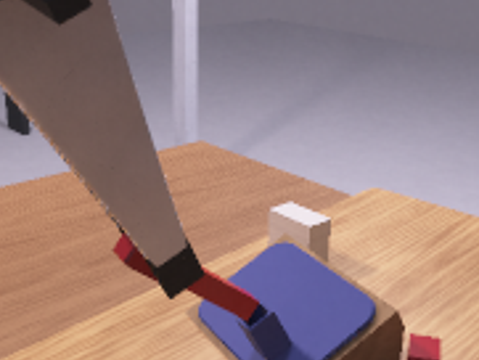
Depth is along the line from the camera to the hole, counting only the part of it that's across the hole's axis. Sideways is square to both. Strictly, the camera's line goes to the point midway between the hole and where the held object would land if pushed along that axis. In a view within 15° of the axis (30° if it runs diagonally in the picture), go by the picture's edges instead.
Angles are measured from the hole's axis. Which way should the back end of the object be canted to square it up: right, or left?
It should be canted right.
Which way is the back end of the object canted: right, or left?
It's canted left.
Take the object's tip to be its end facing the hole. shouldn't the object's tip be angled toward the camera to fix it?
yes
